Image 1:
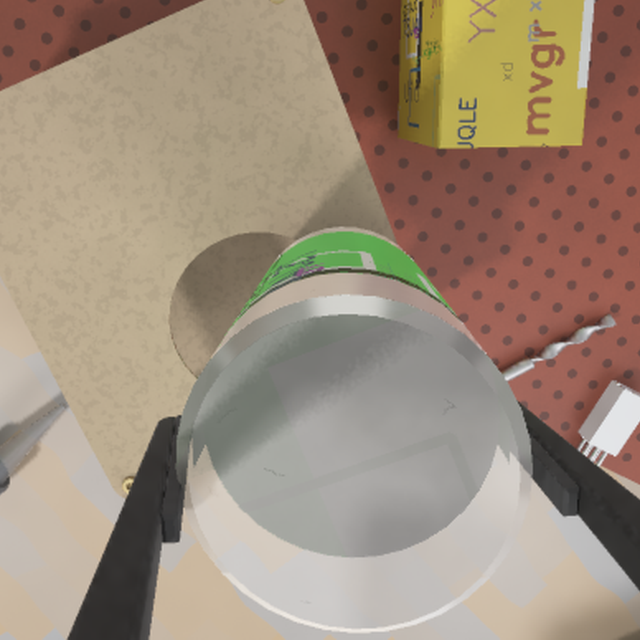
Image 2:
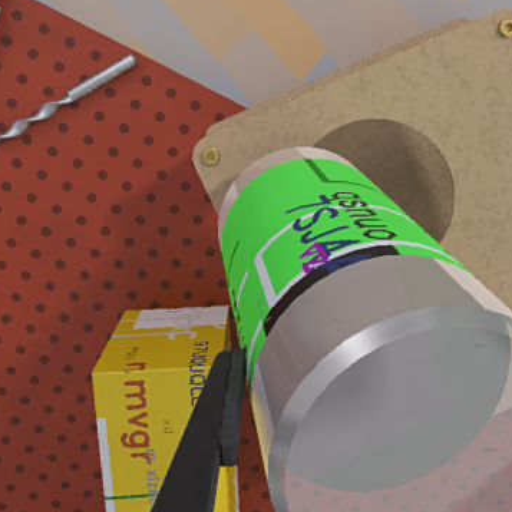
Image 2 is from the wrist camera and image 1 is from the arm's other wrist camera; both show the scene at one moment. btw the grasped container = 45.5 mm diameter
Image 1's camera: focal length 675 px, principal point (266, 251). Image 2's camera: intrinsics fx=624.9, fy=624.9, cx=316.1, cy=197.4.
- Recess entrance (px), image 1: (258, 319)
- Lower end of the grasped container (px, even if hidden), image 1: (343, 311)
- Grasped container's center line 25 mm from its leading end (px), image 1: (344, 334)
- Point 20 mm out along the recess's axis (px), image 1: (259, 345)
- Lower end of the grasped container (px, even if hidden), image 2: (298, 223)
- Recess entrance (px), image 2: (373, 202)
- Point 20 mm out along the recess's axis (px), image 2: (386, 218)
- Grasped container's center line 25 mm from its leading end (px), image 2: (317, 258)
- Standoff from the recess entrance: 6.5 mm
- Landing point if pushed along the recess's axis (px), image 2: (296, 218)
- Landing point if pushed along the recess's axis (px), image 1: (340, 303)
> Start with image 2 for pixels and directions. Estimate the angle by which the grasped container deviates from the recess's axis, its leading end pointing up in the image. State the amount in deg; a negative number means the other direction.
6
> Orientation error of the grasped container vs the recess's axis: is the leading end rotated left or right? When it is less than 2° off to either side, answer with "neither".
Left
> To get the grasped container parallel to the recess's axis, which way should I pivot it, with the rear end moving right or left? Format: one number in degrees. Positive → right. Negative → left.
-8
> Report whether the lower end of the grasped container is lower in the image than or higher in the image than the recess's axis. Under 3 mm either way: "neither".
Lower
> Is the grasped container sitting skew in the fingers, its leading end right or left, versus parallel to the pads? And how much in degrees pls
9° left
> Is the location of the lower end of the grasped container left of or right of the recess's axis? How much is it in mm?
22.6 mm left
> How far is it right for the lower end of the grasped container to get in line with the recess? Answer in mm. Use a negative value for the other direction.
22.6
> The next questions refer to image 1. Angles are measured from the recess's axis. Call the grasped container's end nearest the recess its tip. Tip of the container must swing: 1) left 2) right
1
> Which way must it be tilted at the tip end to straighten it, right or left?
left
